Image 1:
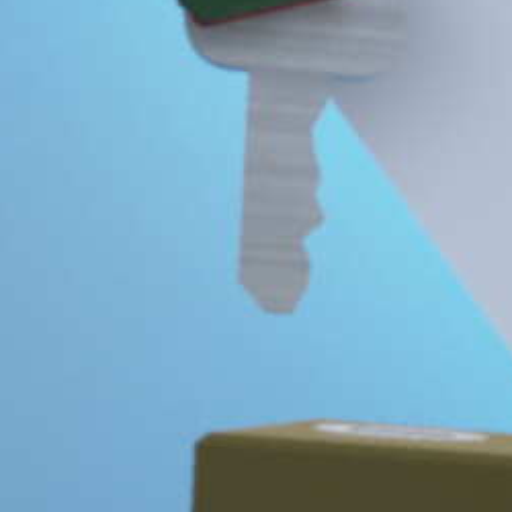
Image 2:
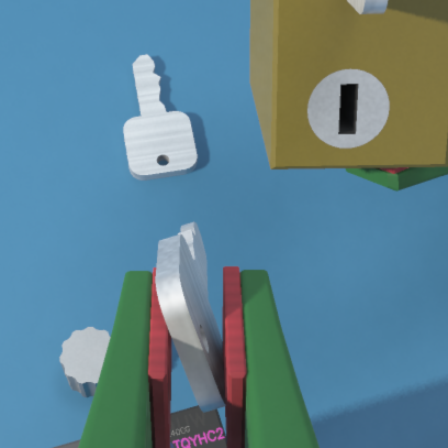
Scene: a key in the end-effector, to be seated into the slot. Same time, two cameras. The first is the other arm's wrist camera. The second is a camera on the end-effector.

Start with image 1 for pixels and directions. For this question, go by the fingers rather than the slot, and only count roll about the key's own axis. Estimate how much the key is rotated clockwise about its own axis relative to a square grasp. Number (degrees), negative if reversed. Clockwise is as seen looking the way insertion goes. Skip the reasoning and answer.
-18.0

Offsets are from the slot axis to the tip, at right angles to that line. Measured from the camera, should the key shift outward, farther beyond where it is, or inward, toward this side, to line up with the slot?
Inward

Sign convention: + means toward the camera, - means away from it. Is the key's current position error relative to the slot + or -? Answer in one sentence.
The error is -.

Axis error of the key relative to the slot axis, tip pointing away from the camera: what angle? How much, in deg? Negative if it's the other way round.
0.0

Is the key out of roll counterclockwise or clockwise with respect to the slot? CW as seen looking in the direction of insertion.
Counterclockwise
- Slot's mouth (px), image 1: [400, 432]
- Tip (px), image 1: [278, 314]
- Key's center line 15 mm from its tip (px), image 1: [287, 160]
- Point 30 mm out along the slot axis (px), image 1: [423, 62]
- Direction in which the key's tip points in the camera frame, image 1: [-0.07, 0.99, 0.09]
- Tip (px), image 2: [192, 231]
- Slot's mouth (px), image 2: [348, 109]
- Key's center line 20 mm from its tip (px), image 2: [192, 279]
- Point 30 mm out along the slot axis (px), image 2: [379, 161]
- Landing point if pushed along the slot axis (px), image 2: [192, 212]
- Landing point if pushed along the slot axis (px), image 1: [273, 407]
